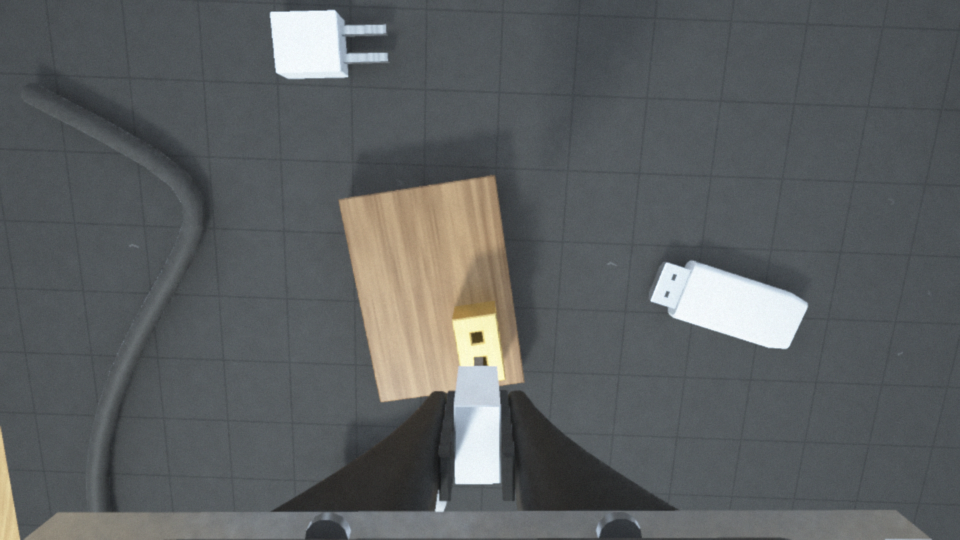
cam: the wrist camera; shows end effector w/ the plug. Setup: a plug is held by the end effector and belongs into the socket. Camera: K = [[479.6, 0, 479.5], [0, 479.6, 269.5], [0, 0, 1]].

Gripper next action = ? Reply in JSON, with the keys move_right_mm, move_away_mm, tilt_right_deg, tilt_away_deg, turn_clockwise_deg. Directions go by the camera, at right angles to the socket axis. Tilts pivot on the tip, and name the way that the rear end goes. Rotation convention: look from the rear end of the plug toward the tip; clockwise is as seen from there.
{"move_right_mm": 0.0, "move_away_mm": -0.3, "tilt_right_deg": 0, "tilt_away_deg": 0, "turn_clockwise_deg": -8}
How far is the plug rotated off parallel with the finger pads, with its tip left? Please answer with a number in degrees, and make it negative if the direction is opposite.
0.0
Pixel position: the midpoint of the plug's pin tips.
[478, 374]
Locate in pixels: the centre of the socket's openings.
[479, 350]
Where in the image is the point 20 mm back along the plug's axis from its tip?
[478, 411]
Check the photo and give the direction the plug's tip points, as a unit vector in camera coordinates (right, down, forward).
[0.01, -0.20, 0.98]
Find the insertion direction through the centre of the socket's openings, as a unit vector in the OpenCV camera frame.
[0.01, -0.20, 0.98]
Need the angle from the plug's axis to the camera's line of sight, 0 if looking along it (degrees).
23.7
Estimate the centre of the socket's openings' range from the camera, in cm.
14.6 cm
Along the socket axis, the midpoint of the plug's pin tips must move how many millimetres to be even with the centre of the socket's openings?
17.1 mm
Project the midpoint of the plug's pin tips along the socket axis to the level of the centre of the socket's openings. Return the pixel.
[479, 351]
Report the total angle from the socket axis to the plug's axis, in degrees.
0.0
